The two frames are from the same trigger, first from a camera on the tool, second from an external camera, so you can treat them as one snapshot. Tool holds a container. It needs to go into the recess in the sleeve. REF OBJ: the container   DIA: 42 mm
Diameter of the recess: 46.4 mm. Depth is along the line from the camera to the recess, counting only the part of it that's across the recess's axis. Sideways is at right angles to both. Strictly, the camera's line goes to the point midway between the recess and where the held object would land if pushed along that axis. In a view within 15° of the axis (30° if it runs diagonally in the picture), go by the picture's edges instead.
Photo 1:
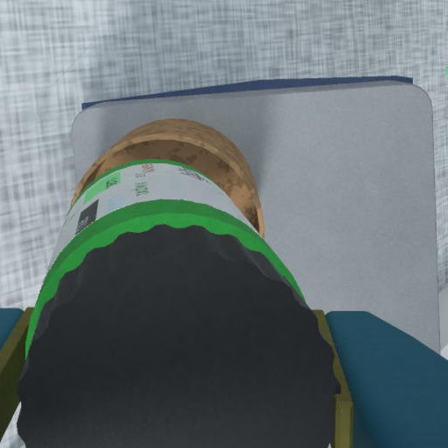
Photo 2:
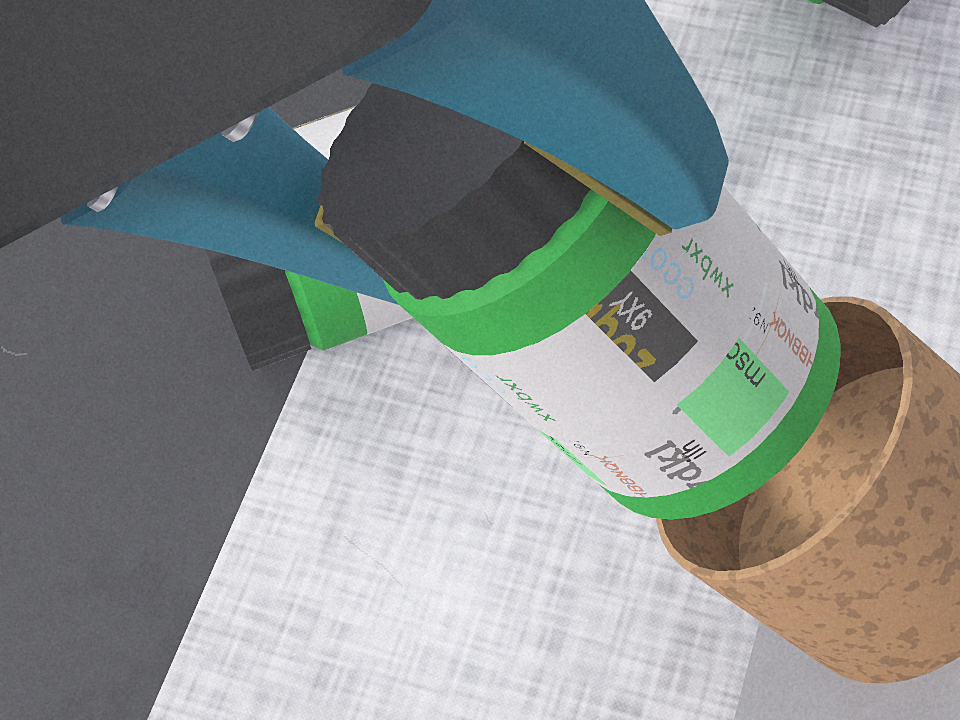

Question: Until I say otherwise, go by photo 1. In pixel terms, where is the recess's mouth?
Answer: [164, 232]

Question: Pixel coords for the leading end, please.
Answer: [152, 247]

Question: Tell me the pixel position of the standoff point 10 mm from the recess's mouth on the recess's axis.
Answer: [160, 245]

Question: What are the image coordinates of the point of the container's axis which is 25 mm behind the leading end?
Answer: [159, 286]

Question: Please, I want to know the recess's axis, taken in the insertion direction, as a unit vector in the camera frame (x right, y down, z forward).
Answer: [0.10, -0.12, 0.99]

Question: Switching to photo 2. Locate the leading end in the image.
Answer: [719, 402]

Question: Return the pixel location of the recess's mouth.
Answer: [774, 432]

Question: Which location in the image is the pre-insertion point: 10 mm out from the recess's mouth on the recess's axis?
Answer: [730, 398]

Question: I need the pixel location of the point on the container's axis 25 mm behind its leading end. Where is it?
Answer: [625, 305]

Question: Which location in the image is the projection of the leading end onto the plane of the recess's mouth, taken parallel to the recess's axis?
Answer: [764, 436]

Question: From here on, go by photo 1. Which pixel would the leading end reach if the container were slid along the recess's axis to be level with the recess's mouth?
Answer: [156, 234]

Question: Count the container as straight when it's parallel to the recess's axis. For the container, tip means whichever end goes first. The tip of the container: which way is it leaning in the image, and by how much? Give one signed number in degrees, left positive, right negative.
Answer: 9°

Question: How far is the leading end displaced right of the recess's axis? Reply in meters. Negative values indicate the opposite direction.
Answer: -0.0017

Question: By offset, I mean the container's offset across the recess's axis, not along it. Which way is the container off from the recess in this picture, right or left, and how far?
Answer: Left, 1.7 mm

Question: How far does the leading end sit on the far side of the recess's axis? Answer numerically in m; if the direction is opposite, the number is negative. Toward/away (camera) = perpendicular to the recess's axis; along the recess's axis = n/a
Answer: 0.0012

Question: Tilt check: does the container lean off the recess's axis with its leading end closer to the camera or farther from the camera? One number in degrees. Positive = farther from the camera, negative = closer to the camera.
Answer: 4

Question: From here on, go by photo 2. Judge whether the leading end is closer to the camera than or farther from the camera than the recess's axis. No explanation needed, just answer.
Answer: Farther

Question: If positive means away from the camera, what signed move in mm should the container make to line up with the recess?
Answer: -1.4 mm
